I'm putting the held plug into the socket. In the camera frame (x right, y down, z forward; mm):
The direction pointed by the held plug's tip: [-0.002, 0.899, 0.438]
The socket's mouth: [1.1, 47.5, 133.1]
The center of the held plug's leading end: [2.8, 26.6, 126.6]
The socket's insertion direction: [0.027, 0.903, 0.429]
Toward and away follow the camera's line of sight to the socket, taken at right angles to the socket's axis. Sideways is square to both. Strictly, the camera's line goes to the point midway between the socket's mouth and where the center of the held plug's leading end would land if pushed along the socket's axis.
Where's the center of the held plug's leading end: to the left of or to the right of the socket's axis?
Right
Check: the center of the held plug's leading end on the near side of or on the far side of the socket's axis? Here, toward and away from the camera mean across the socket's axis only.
Far side
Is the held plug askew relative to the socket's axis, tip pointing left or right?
Left
